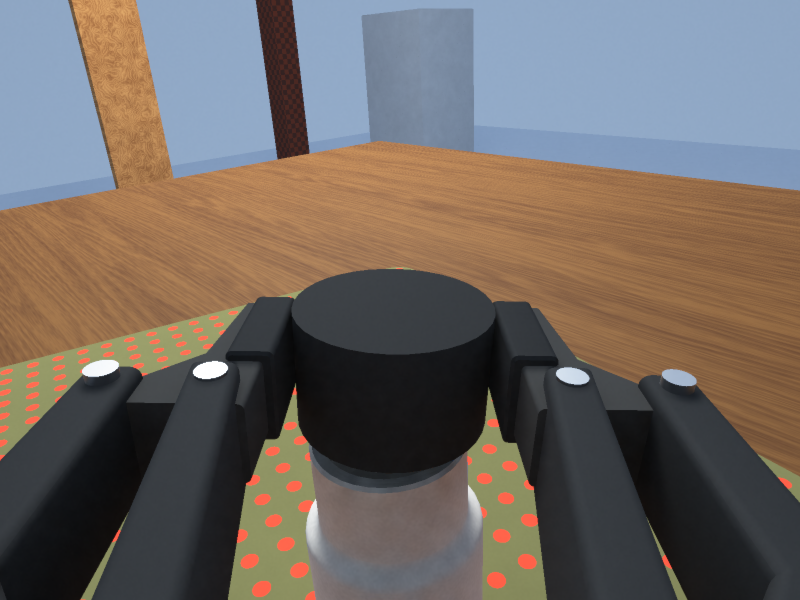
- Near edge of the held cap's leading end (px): [396, 474]
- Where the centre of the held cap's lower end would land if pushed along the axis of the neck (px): [393, 430]
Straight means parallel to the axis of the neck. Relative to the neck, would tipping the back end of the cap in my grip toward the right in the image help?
No
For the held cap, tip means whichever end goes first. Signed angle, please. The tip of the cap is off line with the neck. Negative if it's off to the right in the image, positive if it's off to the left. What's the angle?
4°
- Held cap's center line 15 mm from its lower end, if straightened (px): [387, 344]
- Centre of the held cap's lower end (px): [391, 410]
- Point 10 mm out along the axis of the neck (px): [384, 391]
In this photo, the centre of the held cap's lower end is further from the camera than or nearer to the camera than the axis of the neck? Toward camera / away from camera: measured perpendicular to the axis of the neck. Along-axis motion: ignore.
Further
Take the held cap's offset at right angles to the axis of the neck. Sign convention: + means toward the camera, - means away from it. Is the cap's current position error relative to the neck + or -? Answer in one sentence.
The error is -.
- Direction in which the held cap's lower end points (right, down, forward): [-0.03, 0.92, 0.40]
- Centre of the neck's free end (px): [388, 434]
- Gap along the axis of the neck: 5 mm
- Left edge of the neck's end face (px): [311, 440]
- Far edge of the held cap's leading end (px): [388, 363]
